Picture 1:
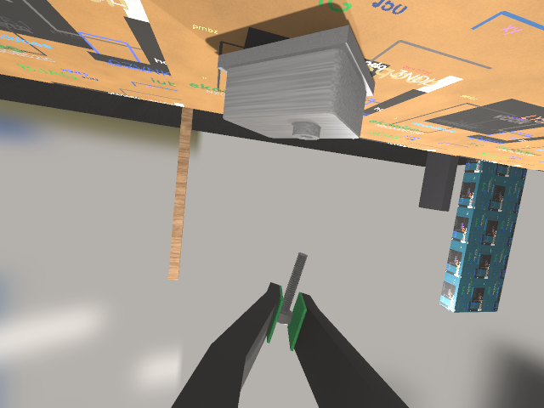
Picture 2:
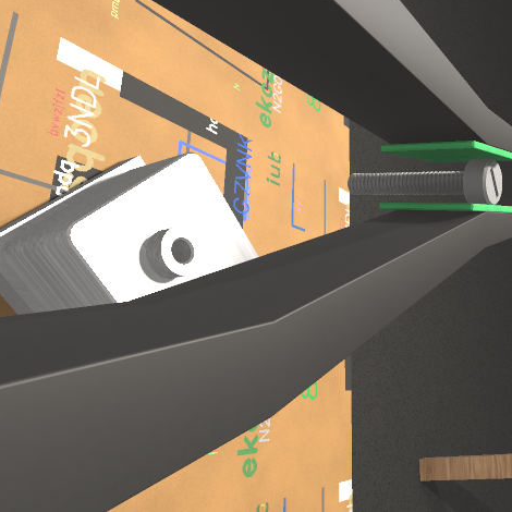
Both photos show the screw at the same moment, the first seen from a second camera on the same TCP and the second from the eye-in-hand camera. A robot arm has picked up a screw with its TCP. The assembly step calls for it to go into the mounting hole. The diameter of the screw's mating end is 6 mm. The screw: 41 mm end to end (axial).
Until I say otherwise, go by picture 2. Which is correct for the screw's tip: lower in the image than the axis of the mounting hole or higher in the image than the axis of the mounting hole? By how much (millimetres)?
higher, 7.7 mm

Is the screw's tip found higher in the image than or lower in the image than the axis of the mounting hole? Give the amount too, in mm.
higher, 7.7 mm

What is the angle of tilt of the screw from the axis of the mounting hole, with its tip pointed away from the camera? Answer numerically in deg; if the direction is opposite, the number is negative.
7

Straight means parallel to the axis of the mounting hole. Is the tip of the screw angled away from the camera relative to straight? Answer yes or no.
yes

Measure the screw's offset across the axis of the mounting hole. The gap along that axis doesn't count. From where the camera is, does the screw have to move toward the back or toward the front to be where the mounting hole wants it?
back

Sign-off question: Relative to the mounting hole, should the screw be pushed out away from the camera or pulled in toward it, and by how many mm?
Out away from the camera, 4.3 mm

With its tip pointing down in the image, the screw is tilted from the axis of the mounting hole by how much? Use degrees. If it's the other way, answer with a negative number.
-11
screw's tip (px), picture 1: (303, 254)
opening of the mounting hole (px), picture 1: (305, 137)
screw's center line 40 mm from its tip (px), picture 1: (281, 317)
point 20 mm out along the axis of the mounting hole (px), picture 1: (301, 170)
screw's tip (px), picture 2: (353, 184)
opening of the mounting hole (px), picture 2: (183, 250)
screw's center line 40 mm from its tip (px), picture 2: (489, 182)
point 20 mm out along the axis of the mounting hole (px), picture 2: (231, 240)
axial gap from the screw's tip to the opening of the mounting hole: 69.2 mm
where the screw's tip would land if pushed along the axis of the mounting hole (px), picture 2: (165, 229)
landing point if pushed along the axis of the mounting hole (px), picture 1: (318, 136)
